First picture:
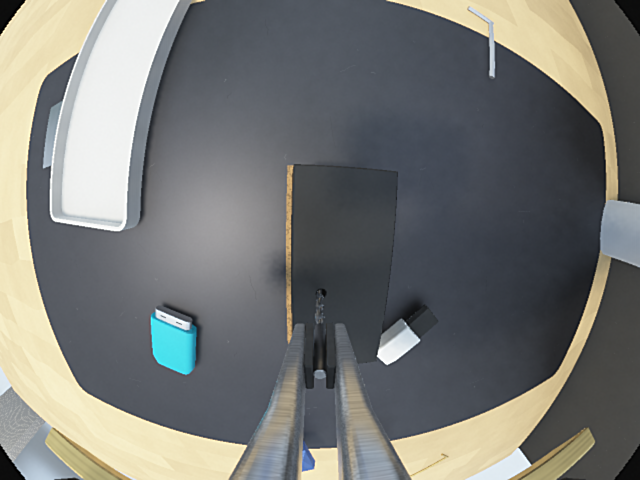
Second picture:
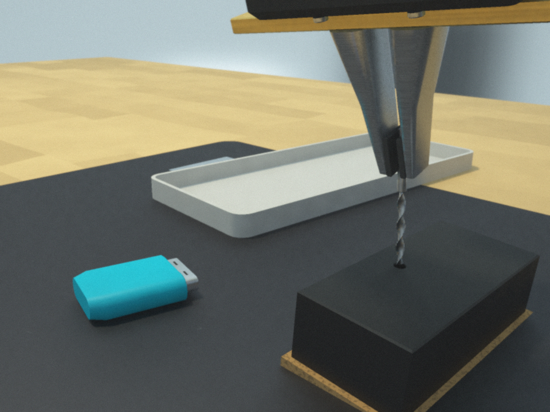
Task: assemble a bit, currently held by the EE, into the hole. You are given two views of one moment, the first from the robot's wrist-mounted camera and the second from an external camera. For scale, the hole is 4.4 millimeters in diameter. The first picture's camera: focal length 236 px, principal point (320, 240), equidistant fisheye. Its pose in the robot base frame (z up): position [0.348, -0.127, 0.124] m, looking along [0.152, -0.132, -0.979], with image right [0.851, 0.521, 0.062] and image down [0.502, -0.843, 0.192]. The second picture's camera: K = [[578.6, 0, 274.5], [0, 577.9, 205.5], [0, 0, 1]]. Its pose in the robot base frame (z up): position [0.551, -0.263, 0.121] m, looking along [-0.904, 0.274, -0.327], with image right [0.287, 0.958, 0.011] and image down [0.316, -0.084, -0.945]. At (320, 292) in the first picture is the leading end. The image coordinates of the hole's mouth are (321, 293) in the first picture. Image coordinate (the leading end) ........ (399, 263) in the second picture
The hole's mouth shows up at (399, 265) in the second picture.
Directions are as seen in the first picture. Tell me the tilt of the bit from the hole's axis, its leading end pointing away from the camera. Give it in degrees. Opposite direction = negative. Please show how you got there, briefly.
Leading end at (320, 292)
50 mm back along its center line: (320, 372)
If it were straight, that would be at (347, 370)
The difference has a component of 5.9 px nearer to the camera
At about 2.77 px/mm, that's 5.9 / 2.77 = 2.1 mm
Its back end leans asin(2.1 / 50) = 2° that way, so its leading end points further from the camera
=> 2
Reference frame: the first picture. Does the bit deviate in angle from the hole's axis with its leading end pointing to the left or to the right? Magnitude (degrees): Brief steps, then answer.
Leading end at (320, 292)
50 mm back along its center line: (320, 372)
If it were straight, that would be at (347, 370)
The difference has a component of 26.5 px to the left
At about 4.04 px/mm, that's 26.5 / 4.04 = 6.6 mm
Its back end leans asin(6.6 / 50) = 8° that way, so its leading end points to the right
=> 8° right
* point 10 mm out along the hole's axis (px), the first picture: (324, 303)
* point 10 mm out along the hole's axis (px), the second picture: (403, 241)
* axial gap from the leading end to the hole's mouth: 0.3 mm
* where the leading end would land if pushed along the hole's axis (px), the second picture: (399, 264)
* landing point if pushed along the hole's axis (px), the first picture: (319, 292)
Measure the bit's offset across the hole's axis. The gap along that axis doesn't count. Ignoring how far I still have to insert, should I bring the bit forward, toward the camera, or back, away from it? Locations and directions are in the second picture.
I should bring it forward.
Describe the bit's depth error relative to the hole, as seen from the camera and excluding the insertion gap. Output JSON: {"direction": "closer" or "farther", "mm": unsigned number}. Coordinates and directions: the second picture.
{"direction": "farther", "mm": 1.0}
